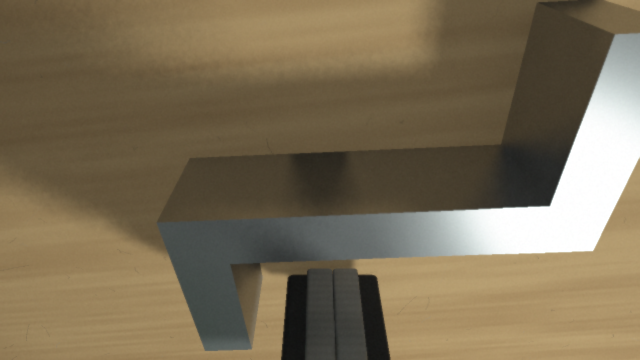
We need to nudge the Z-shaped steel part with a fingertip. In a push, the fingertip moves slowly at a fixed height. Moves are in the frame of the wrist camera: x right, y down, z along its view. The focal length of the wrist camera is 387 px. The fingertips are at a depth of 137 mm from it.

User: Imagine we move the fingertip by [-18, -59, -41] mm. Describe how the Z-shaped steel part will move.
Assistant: It slides, and turns clockwise by about 35° (seen from above).

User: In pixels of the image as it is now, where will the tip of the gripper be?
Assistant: [263, 89]

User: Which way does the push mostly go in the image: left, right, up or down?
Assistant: up

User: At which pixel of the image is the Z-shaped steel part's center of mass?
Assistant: [374, 200]

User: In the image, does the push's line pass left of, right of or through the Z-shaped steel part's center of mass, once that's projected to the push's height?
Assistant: Left of it

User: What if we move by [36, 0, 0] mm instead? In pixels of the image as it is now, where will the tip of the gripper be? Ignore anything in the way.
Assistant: [433, 284]
